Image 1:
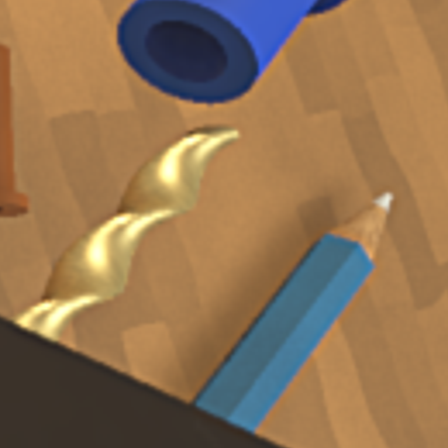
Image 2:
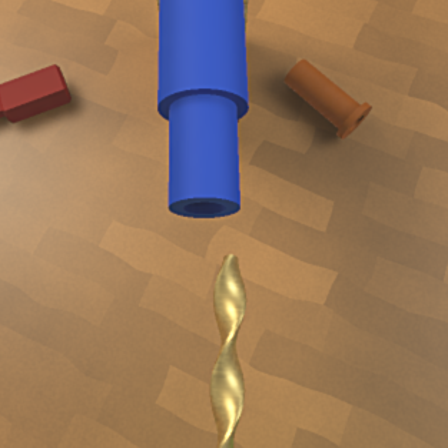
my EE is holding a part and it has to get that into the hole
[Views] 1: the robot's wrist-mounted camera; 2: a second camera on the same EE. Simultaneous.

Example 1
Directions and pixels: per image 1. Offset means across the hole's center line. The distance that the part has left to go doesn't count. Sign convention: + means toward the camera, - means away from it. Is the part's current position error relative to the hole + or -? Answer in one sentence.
The error is +.
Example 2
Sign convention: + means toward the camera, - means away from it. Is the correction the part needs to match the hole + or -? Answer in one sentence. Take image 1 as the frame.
The correction is -.
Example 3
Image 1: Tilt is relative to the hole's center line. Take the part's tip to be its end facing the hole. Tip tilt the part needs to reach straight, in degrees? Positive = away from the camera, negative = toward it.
-2°
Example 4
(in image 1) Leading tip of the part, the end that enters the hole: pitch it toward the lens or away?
Toward the lens
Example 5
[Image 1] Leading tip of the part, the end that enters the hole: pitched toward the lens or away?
Away
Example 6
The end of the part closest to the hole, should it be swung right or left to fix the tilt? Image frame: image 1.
It should be swung left.
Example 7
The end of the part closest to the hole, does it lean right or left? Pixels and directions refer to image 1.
It leans right.
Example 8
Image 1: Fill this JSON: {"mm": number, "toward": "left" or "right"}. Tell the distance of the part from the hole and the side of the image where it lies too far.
{"mm": 5.4, "toward": "right"}
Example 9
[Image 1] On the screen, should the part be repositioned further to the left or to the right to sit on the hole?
It should be repositioned further to the left.
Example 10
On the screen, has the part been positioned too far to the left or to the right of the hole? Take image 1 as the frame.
It has been positioned too far to the right.
